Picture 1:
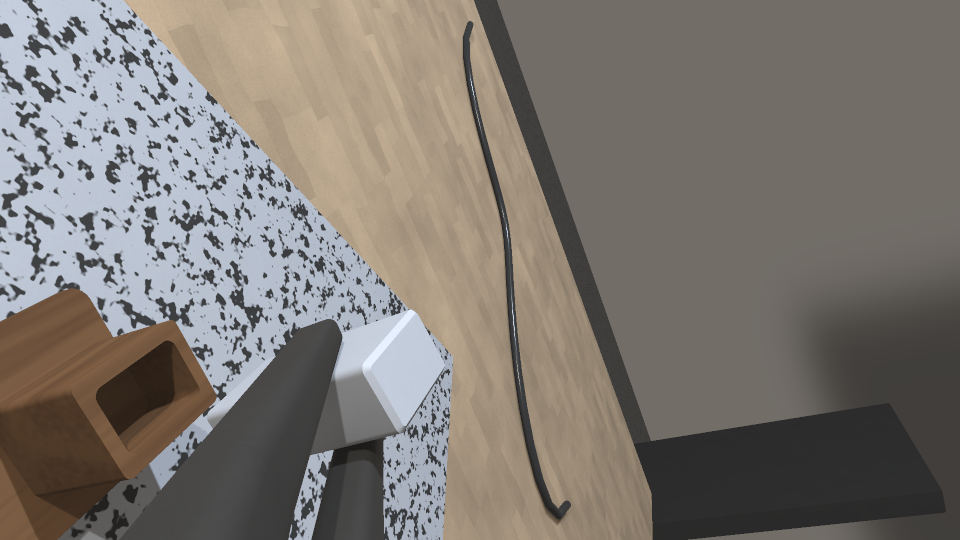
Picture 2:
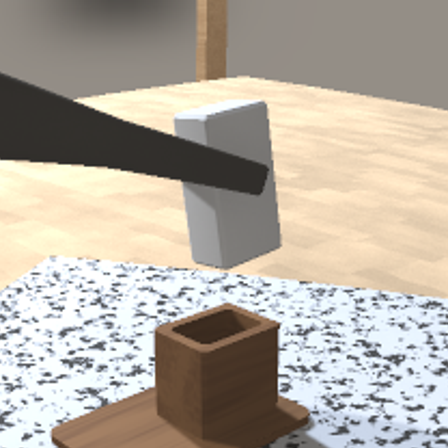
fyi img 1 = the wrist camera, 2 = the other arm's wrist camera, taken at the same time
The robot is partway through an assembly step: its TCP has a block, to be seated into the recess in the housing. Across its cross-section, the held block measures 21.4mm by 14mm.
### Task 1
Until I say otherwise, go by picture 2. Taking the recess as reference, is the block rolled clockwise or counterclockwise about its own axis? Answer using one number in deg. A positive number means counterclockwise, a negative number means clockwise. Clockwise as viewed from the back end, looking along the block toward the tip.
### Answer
0.0

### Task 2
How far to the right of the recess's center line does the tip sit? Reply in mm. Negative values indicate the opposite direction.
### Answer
5.5

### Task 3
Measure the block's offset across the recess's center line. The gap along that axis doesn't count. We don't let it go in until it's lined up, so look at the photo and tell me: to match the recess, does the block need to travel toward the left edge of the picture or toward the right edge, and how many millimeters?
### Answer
Toward the left edge, 5.5 mm

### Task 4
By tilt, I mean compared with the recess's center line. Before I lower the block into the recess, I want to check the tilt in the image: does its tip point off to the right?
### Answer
Yes

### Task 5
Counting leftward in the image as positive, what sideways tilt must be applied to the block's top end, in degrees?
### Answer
-7.2°

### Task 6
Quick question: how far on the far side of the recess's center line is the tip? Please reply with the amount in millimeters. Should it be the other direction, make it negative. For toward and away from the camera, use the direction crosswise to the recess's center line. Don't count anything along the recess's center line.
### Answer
-7.3

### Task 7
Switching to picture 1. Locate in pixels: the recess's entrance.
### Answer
[152, 393]

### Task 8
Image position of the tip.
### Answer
[254, 412]

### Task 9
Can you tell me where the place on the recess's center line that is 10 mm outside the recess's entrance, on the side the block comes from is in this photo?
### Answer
[187, 385]

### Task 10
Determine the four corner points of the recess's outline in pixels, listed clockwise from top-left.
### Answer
[91, 393], [170, 336], [203, 394], [132, 458]

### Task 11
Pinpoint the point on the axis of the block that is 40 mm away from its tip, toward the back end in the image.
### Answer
[410, 366]

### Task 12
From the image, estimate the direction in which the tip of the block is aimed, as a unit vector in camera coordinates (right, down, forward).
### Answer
[-0.84, 0.31, 0.44]

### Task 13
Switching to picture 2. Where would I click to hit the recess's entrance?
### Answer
[217, 326]

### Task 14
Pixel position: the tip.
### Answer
[237, 255]

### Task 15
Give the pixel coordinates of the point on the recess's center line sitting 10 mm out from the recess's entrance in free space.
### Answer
[217, 292]

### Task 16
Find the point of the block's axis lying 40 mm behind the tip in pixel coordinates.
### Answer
[220, 107]

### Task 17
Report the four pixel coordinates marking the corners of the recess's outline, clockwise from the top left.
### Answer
[167, 329], [227, 308], [265, 323], [205, 346]

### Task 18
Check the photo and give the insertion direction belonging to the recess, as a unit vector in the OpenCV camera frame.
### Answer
[-0.03, 0.88, 0.47]

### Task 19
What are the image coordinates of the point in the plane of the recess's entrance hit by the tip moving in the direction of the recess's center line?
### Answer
[236, 336]

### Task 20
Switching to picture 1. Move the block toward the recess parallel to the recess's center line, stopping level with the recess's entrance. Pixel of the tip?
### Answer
[170, 431]

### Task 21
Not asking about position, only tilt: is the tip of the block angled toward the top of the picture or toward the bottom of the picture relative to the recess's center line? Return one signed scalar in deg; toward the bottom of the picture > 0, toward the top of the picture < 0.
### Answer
3.1

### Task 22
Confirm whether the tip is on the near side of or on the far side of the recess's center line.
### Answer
far side

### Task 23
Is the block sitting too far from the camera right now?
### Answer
Yes
